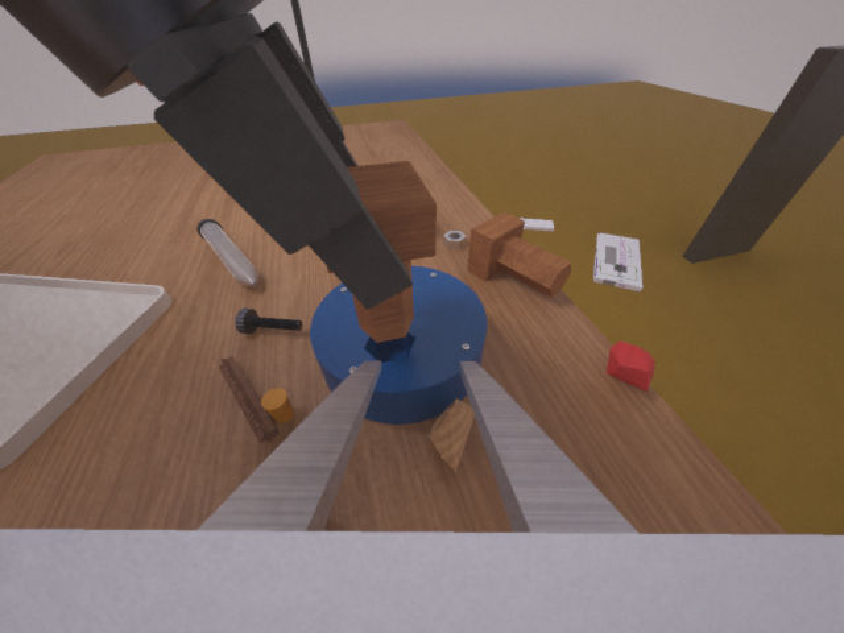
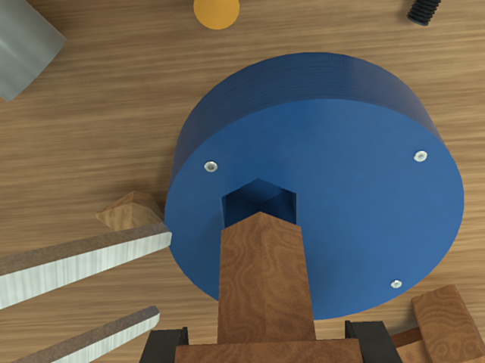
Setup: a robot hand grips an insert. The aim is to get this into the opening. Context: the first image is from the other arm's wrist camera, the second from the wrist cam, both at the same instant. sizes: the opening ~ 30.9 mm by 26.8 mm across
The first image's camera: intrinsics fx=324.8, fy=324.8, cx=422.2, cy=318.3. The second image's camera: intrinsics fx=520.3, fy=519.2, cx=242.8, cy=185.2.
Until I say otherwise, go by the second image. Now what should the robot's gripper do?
It's lined up and straight, so push it straight in.
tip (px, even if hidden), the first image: (387, 323)
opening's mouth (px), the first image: (389, 341)
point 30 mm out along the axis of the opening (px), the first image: (384, 304)
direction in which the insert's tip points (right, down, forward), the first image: [0.02, 0.71, 0.71]
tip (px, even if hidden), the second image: (261, 243)
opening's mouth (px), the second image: (259, 213)
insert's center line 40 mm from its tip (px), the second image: (266, 344)
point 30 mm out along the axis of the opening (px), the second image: (262, 275)
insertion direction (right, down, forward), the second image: [-0.01, -0.62, 0.78]
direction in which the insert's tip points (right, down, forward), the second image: [-0.01, -0.62, 0.78]
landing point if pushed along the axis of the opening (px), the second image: (260, 213)
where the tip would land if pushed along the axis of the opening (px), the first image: (389, 341)
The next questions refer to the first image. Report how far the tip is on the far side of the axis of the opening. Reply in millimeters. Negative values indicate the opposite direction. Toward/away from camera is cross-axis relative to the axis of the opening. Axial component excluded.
0.2
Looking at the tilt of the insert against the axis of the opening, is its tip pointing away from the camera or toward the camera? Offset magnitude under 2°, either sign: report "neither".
neither
